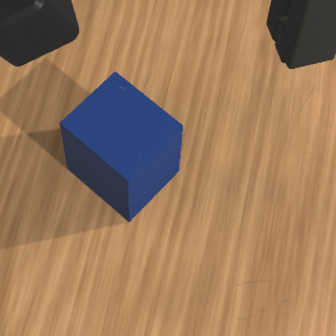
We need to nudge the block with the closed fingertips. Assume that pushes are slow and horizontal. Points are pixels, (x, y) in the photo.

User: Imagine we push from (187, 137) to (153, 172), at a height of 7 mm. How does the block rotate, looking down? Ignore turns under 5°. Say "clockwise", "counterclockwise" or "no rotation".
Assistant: clockwise
